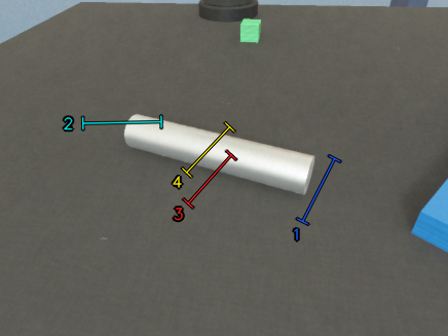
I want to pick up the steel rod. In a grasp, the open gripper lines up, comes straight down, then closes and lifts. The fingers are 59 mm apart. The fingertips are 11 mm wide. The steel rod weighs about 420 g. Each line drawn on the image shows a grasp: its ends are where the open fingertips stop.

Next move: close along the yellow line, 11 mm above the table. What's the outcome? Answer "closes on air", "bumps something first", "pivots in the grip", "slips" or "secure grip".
secure grip
